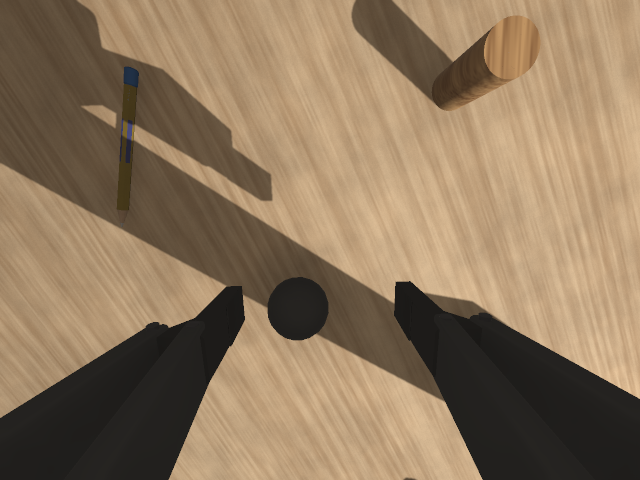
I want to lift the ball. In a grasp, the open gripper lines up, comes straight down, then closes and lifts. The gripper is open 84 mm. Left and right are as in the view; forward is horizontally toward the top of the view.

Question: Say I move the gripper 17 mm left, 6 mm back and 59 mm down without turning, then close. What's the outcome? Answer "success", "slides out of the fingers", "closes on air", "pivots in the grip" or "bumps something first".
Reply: slides out of the fingers

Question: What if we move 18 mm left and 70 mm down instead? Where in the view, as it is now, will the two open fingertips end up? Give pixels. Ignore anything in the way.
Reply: [244, 264] and [347, 261]

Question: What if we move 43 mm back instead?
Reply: [248, 371] and [390, 367]

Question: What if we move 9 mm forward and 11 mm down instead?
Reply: [247, 280] and [390, 276]

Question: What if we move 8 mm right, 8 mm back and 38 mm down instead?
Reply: [270, 289] and [389, 286]

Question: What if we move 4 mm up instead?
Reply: [241, 306] and [397, 302]

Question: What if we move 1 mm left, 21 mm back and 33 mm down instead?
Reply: [257, 308] and [377, 305]
